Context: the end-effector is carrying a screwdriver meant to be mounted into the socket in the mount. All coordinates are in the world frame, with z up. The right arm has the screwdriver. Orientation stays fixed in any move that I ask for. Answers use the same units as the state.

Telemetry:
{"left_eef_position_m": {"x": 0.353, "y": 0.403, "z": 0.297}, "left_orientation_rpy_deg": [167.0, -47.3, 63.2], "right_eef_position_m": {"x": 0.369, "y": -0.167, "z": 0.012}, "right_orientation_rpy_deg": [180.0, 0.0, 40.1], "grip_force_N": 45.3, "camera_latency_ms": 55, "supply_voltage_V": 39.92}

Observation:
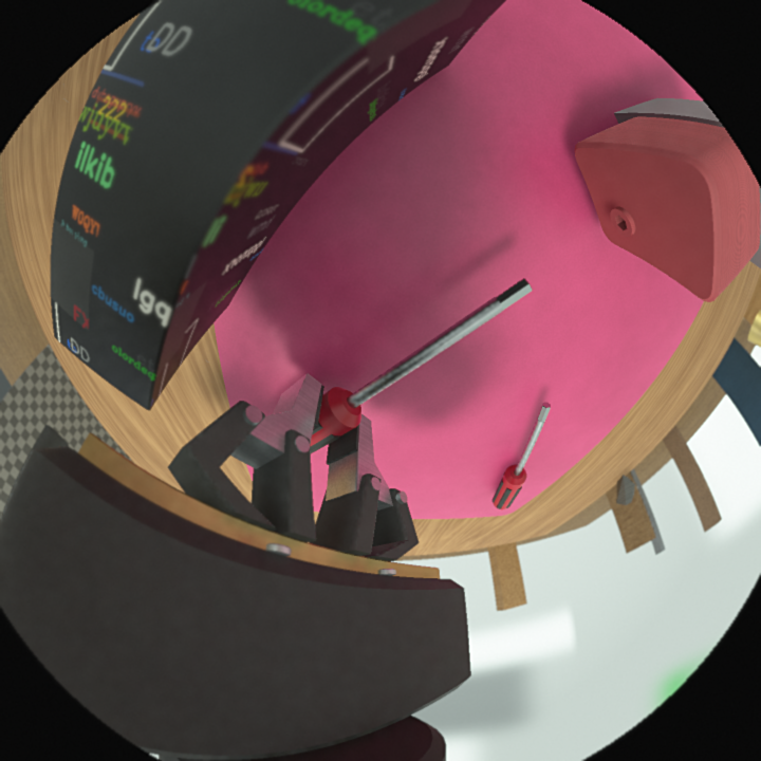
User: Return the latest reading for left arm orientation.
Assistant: [167.0, -47.3, 63.2]

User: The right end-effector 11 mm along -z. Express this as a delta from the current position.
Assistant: {"x": 0.000, "y": 0.000, "z": -0.011}
